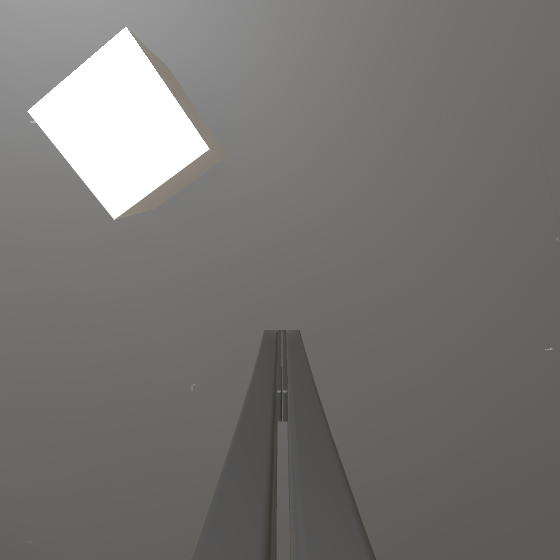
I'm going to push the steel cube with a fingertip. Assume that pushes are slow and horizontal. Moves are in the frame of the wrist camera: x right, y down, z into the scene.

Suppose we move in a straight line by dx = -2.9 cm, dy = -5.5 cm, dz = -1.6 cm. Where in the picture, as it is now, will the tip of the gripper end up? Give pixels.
(165, 129)

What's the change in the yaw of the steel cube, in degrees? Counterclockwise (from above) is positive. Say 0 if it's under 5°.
30

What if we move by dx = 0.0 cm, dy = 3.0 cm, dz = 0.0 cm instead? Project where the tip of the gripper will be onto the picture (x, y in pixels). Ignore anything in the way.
(280, 444)

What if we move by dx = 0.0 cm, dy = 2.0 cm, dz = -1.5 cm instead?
(282, 432)

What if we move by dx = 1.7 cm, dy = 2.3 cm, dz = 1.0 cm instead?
(335, 408)

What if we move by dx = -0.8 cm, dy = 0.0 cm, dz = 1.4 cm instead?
(256, 334)
